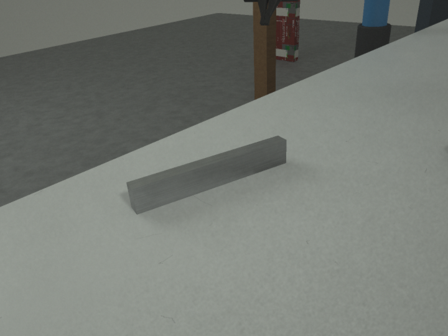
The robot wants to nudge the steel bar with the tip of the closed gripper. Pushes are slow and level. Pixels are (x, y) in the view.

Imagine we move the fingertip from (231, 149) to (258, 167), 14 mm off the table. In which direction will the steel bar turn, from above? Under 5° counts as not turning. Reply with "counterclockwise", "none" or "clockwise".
clockwise
